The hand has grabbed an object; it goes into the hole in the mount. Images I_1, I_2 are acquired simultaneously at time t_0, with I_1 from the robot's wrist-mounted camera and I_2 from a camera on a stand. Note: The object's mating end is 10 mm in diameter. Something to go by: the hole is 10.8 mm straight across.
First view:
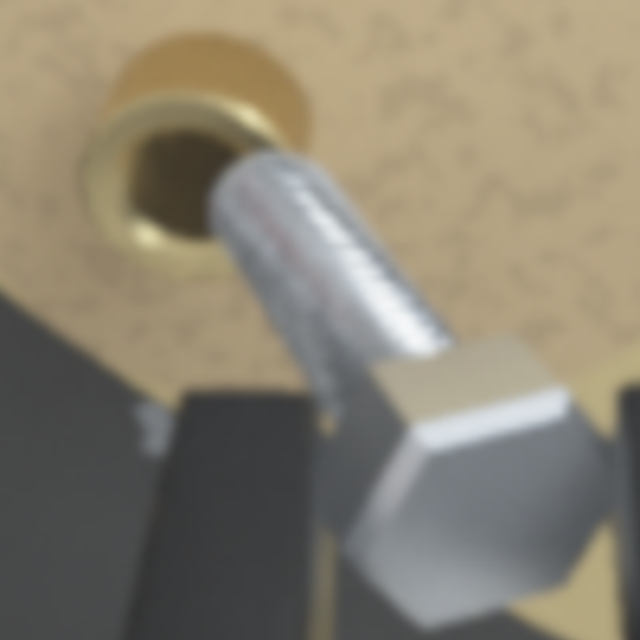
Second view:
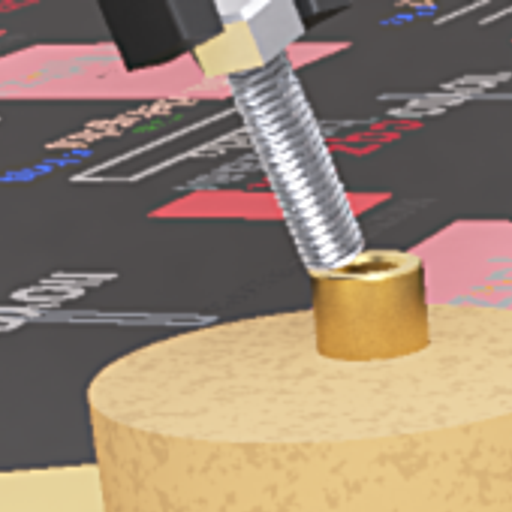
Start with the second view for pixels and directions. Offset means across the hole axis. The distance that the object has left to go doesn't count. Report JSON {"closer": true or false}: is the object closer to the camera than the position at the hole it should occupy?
{"closer": true}
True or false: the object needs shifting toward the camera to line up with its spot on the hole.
False
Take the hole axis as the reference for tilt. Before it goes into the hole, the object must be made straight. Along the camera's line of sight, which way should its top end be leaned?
Away from the camera
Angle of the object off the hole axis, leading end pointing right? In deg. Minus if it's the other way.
16
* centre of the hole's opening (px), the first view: [189, 192]
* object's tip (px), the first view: [271, 204]
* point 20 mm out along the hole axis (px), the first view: [150, 322]
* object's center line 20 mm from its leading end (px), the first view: [357, 329]
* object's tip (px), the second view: [335, 254]
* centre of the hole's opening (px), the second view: [366, 264]
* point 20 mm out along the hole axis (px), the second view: [354, 132]
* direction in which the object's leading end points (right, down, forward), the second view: [0.30, 0.70, 0.65]
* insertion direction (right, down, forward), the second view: [0.06, 0.90, 0.43]
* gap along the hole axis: 2.9 mm
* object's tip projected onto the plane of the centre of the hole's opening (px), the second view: [336, 273]
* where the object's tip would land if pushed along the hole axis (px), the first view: [274, 187]
